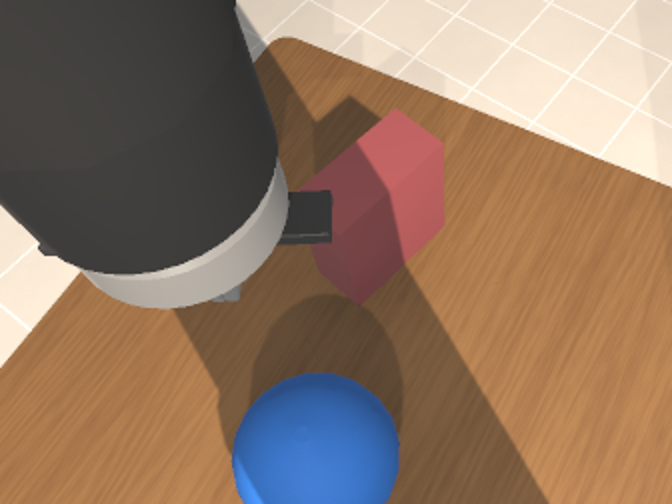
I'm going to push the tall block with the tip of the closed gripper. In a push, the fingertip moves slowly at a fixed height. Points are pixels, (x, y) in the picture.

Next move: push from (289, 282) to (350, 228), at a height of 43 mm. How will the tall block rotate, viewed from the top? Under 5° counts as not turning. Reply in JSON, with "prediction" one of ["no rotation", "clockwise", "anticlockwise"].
{"prediction": "no rotation"}
